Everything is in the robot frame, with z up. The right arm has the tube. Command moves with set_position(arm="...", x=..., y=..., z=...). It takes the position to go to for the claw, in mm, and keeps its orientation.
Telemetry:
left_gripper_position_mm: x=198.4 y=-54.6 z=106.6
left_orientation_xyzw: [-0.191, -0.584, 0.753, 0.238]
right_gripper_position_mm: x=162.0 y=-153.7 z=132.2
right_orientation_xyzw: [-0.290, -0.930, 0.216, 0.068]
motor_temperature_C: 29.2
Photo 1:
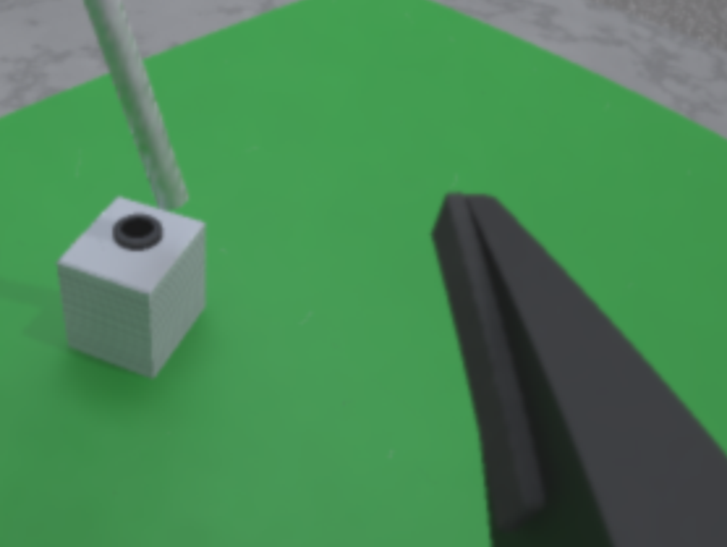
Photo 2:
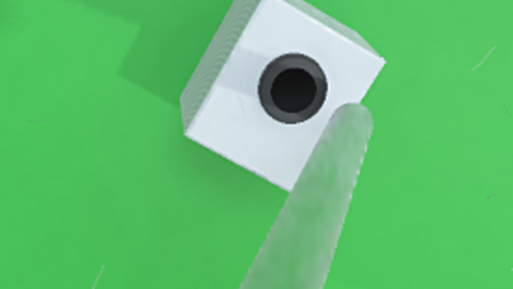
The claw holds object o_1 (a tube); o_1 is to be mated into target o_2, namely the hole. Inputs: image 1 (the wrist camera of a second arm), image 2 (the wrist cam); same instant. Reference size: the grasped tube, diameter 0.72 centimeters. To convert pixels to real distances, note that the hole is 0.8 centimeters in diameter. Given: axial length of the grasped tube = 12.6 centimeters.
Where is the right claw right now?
x=162.0 y=-153.7 z=132.2

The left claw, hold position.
set_position(arm="left", x=198.4, y=-54.6, z=106.6)
